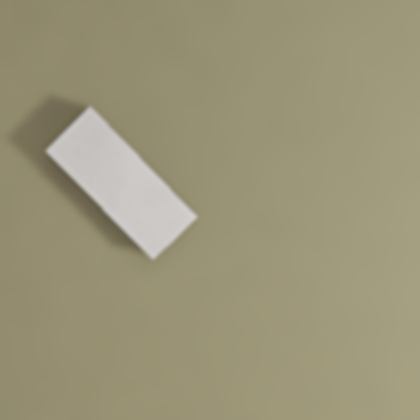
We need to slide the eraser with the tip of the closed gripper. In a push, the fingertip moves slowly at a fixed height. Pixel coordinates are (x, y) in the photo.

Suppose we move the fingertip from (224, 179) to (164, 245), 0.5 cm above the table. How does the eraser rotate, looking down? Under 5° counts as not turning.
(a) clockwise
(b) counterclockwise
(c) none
a
